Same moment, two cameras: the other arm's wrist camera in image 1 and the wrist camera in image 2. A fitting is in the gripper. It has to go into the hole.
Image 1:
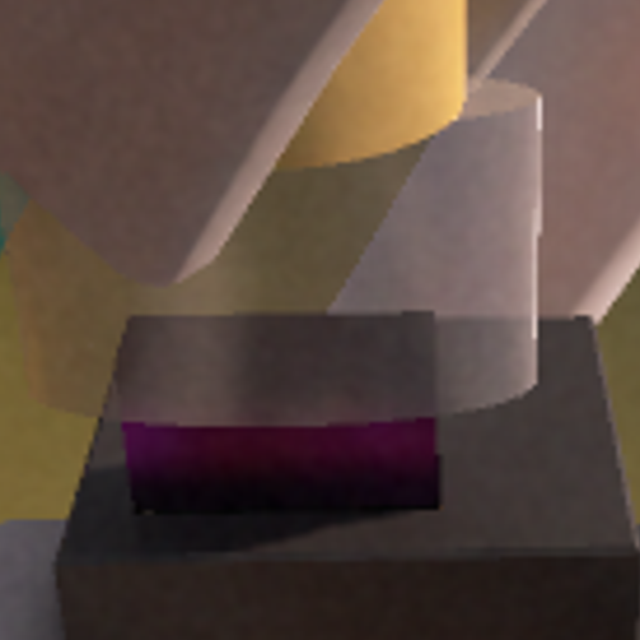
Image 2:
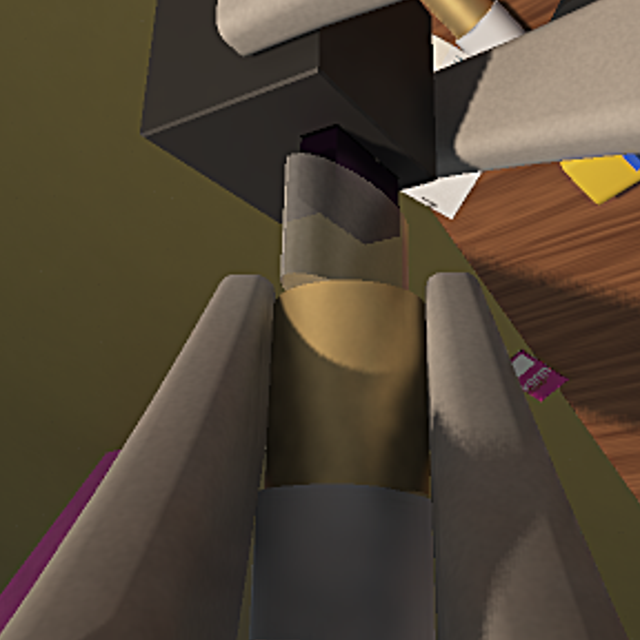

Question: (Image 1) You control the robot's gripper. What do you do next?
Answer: It's lined up and straight, so push it straight in.
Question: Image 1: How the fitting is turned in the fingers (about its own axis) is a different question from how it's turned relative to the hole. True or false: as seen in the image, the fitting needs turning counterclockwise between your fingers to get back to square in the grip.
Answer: False
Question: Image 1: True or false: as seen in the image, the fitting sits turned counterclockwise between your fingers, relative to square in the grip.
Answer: True
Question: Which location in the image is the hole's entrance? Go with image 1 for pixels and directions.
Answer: [291, 484]
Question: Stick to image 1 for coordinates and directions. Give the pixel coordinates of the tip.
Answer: [289, 482]
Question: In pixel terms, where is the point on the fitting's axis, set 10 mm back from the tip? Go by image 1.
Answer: [278, 326]
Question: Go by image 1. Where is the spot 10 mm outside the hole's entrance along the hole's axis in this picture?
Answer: [280, 329]
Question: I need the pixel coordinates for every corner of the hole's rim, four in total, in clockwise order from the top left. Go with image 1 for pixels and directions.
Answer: [146, 459], [441, 455], [442, 510], [132, 515]
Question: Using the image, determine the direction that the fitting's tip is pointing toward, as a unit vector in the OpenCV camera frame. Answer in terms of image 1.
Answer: [0.00, 0.83, 0.55]
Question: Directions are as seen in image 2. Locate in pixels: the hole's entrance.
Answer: [351, 158]
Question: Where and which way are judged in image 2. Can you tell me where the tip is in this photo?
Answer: [352, 159]
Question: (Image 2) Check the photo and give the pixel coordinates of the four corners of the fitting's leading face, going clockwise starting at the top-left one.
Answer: [303, 138], [337, 127], [396, 178], [364, 188]
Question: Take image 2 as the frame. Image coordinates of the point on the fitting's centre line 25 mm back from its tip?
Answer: [349, 324]
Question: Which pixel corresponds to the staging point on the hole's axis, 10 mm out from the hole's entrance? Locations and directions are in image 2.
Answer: [350, 221]
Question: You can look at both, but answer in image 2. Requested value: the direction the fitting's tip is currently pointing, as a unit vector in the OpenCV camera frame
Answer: [0.00, -0.93, 0.38]
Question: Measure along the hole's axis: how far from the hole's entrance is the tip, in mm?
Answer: 0.2 mm
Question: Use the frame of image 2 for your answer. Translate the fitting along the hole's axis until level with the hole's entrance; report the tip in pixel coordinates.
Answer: [352, 158]
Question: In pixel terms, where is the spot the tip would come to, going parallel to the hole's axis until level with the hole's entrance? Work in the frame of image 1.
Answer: [289, 484]
